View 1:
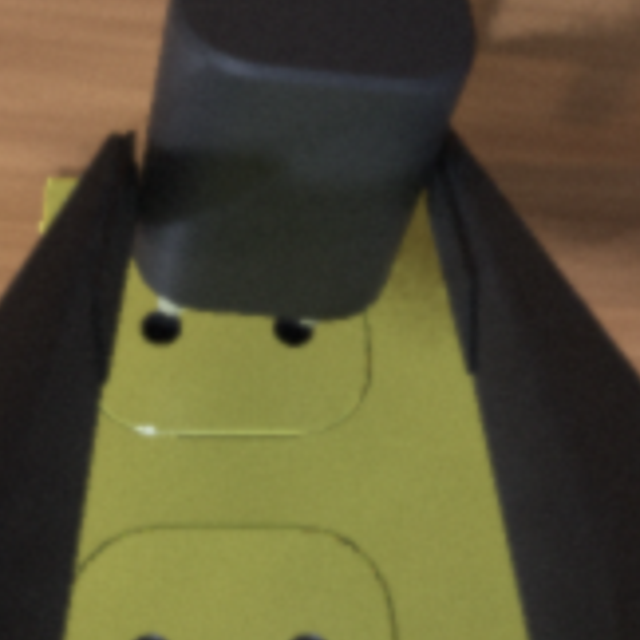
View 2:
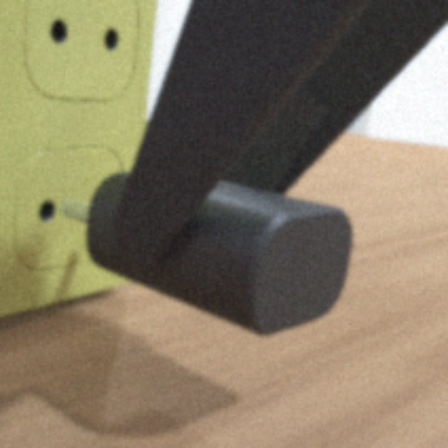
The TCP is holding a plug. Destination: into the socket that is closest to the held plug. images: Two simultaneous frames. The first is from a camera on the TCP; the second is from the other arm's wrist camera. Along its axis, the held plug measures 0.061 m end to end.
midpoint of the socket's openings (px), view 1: (227, 327)
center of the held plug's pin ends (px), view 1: (241, 308)
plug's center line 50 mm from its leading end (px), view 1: (308, 65)
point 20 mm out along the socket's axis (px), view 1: (232, 246)
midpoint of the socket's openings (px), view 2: (73, 207)
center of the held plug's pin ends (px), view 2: (95, 205)
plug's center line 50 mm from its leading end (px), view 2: (258, 255)
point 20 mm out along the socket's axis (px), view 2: (129, 223)
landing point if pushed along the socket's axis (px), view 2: (69, 198)
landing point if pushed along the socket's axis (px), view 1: (238, 344)

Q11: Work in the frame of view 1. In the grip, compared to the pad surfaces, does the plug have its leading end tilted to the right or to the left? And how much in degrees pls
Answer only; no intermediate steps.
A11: left, 11 degrees

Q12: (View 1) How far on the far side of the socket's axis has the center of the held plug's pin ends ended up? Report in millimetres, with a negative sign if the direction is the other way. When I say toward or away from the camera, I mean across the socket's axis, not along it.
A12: -3

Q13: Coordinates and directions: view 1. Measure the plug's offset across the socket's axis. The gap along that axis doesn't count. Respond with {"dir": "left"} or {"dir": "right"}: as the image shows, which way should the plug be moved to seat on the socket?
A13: {"dir": "left"}

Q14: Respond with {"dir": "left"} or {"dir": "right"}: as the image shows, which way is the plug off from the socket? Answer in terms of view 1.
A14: {"dir": "right"}

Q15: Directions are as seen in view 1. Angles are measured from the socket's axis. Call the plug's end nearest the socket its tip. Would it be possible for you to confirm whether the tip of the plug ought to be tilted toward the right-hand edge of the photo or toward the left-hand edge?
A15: It ought to be tilted toward the right-hand edge.

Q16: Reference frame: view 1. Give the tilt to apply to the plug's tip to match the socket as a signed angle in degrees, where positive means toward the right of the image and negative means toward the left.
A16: +6°

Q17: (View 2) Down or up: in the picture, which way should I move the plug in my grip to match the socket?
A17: down

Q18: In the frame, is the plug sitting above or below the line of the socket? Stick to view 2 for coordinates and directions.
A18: Above

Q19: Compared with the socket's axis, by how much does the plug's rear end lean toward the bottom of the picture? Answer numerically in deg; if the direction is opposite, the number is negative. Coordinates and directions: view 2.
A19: +2
